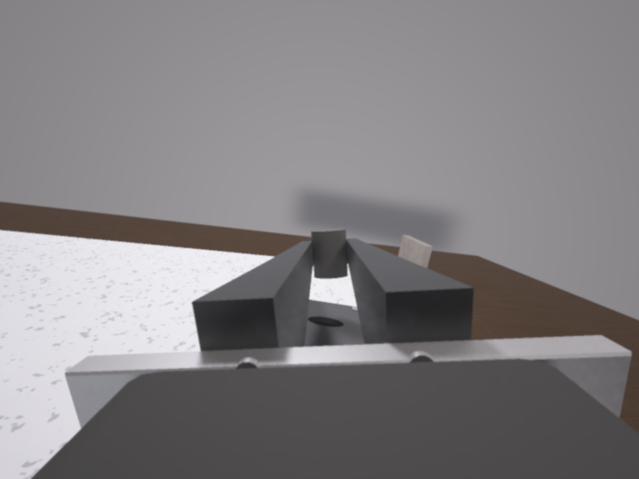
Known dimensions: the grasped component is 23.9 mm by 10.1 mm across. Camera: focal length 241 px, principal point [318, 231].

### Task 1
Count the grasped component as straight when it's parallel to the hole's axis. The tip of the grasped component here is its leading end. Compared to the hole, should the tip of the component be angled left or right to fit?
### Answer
Left.
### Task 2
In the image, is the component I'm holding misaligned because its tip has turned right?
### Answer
Yes
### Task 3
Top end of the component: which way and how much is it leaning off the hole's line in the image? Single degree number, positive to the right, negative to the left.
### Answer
-12°
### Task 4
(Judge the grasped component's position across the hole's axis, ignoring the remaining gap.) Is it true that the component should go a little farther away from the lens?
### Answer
No
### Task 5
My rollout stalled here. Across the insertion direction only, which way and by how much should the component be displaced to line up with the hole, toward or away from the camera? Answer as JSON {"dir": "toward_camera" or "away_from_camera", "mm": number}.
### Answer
{"dir": "toward_camera", "mm": 12.0}
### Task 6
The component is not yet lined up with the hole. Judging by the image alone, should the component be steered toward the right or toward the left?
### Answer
Toward the right
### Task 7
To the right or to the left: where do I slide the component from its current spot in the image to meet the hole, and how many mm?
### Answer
To the right, 1.7 mm
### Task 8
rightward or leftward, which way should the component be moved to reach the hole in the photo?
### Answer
rightward
